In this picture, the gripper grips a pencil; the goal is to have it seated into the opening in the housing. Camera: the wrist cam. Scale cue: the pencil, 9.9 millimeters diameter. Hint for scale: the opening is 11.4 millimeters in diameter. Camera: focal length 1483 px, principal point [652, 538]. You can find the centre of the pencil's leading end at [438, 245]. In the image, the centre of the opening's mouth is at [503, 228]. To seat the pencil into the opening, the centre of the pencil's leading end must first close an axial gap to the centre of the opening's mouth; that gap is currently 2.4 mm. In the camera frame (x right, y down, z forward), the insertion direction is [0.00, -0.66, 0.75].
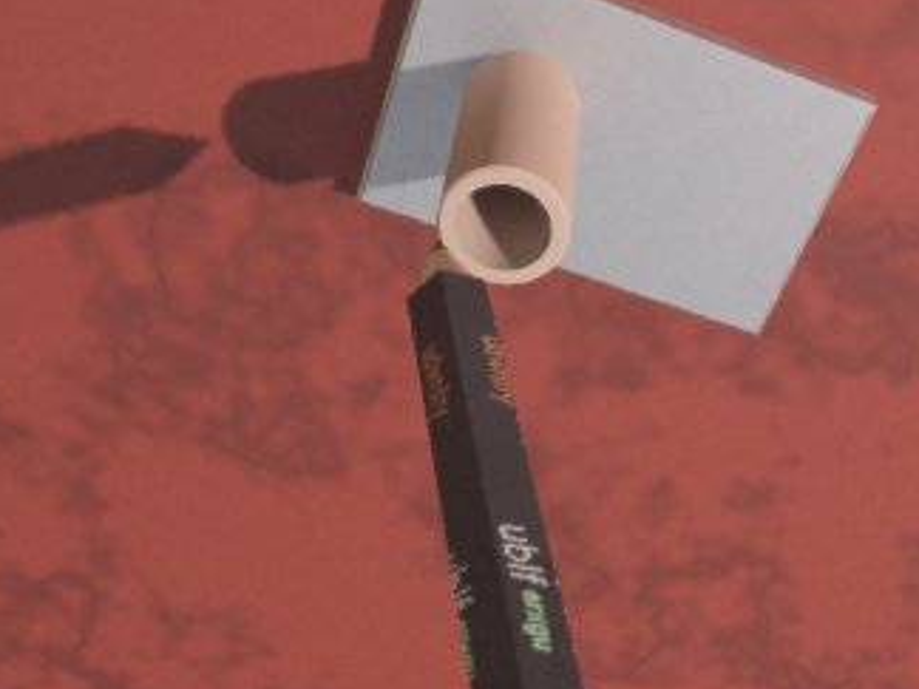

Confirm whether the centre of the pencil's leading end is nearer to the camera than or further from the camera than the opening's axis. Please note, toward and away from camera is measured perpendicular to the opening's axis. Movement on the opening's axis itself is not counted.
further
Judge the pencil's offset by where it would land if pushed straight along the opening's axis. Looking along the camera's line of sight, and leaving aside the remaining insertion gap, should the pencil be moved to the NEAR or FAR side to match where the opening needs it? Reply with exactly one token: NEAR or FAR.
NEAR
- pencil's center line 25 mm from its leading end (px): [463, 368]
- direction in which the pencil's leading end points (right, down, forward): [-0.21, -0.65, 0.73]
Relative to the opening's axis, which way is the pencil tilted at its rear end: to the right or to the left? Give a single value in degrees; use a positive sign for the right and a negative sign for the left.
12
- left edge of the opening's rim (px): [454, 218]
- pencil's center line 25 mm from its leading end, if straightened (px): [411, 370]
